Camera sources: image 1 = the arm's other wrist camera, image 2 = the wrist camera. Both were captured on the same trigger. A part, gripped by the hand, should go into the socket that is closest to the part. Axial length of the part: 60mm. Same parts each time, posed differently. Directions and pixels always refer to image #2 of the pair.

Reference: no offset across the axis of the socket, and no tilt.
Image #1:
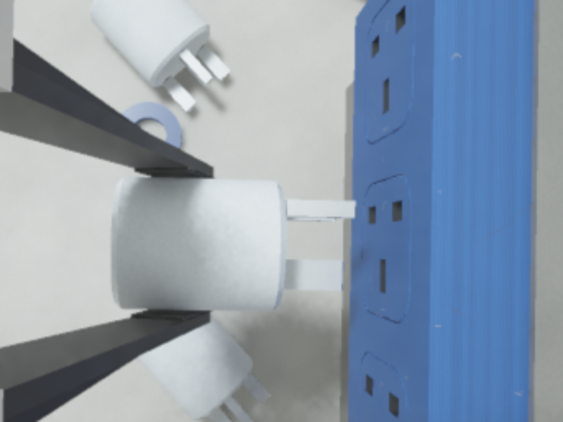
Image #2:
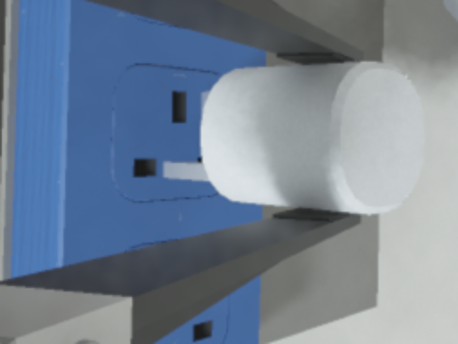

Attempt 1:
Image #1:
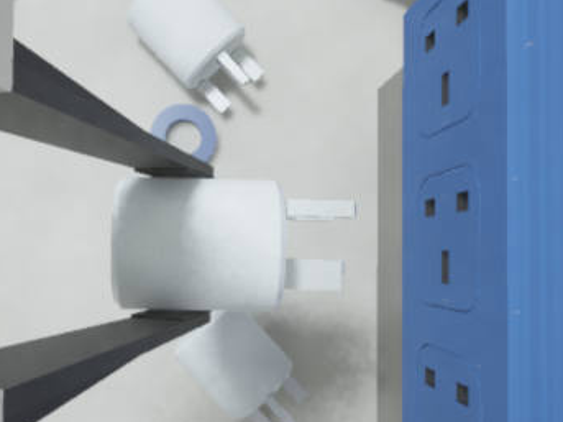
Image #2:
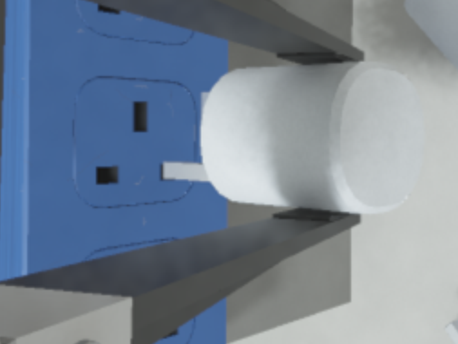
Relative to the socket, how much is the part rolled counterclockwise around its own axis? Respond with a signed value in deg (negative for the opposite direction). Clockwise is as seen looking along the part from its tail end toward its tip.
-1.0
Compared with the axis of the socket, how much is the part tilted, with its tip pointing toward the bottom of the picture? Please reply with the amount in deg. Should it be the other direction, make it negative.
-0.4
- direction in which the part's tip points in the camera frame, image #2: [-0.83, -0.01, 0.56]

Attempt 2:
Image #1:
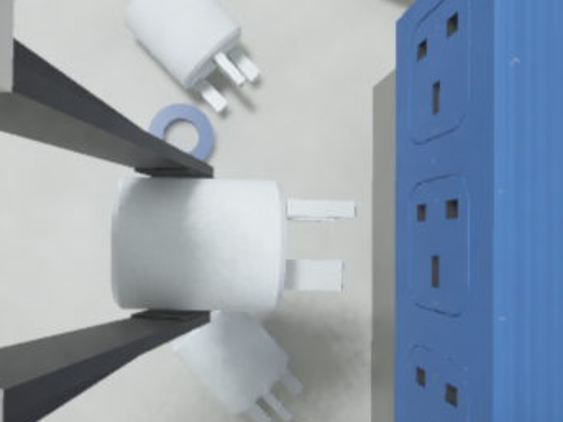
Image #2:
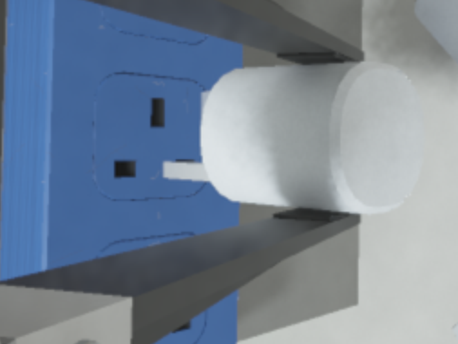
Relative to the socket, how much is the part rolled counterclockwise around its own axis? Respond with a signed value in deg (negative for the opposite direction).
0.4
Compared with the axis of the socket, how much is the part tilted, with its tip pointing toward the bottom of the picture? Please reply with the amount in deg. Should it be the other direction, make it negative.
-0.9
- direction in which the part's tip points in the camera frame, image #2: [-0.83, -0.01, 0.56]
